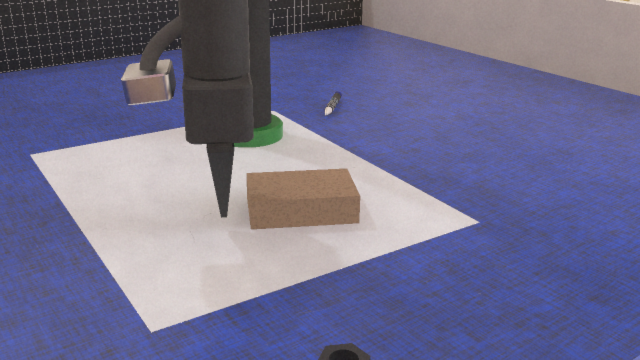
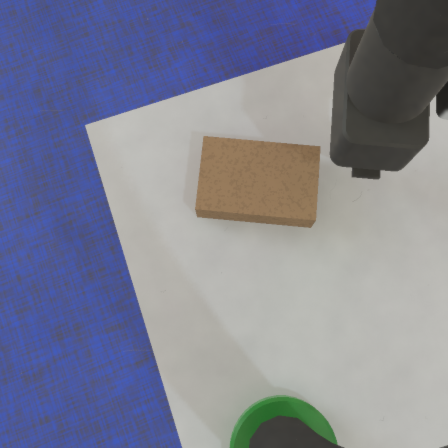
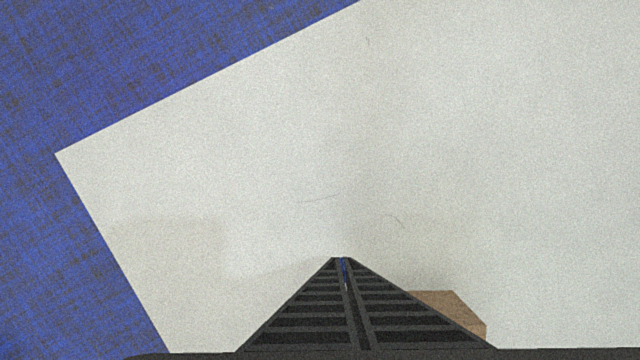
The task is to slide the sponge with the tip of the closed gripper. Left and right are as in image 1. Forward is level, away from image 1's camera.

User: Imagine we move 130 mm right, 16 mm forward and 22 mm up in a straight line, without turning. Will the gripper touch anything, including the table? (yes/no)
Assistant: yes
